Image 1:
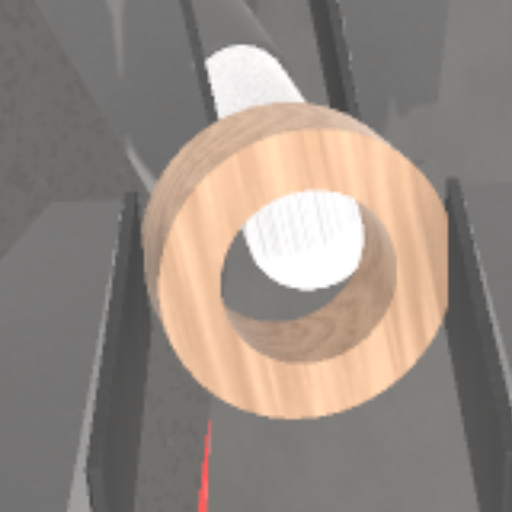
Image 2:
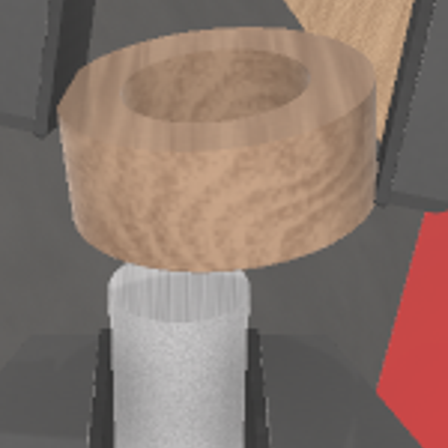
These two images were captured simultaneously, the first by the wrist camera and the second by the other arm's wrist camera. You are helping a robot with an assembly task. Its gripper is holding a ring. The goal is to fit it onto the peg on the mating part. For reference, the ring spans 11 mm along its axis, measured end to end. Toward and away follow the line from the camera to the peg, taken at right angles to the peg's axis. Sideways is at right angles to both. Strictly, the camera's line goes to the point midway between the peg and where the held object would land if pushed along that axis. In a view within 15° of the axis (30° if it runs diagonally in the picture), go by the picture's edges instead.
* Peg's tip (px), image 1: (311,227)
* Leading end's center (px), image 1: (281,242)
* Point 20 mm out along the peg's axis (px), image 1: (346,294)
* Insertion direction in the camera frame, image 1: [-0.14, -0.38, 0.92]
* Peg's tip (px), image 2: (179,285)
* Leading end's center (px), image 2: (224,200)
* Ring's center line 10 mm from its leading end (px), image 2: (215,93)
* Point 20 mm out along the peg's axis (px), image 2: (179,85)
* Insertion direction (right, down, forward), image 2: [0.00, 0.80, 0.60]
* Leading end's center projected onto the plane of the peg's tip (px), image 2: (222,301)
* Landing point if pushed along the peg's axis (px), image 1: (267,210)
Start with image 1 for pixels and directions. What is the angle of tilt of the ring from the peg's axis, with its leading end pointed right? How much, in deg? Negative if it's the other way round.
-5
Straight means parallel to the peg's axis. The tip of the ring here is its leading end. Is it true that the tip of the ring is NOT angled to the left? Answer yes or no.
no
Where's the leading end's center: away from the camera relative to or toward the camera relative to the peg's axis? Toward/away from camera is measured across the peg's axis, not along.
Toward
